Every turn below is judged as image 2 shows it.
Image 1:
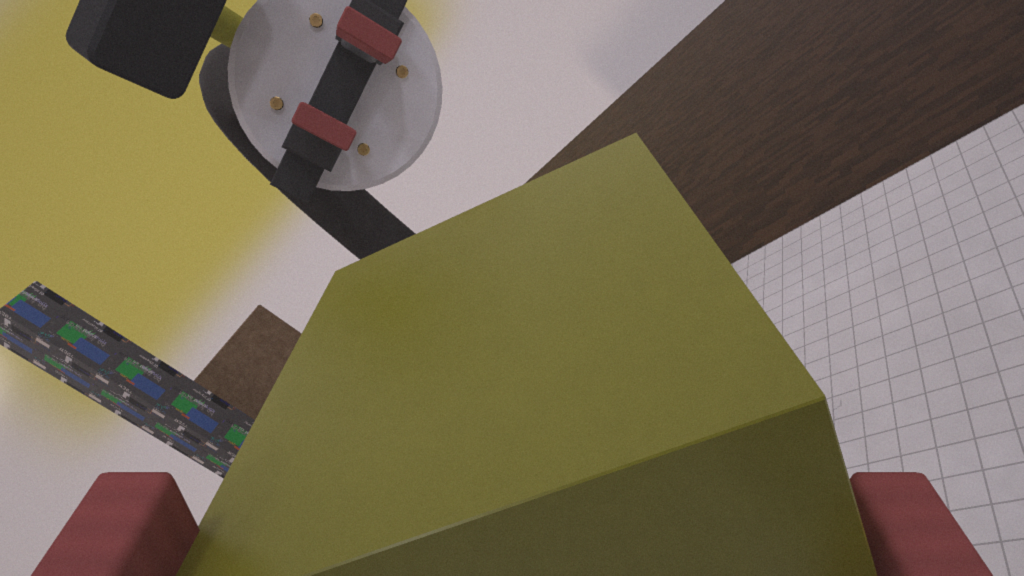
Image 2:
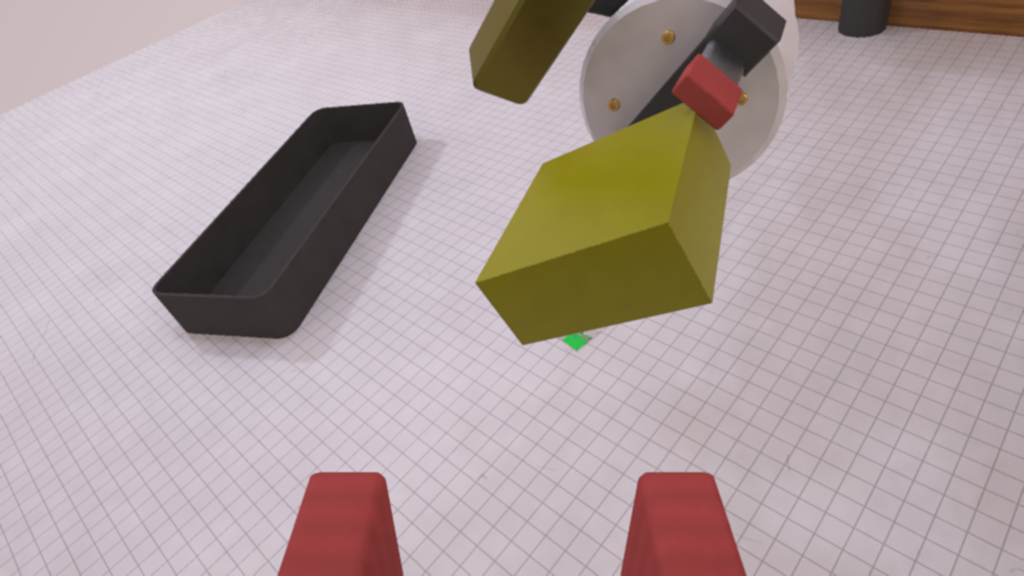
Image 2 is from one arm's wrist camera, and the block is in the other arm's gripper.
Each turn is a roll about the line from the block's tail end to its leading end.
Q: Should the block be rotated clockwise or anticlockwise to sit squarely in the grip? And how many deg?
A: anticlockwise, 26°
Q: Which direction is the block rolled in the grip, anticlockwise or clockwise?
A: clockwise
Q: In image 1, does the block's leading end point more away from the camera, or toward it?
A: away
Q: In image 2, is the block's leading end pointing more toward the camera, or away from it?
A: toward
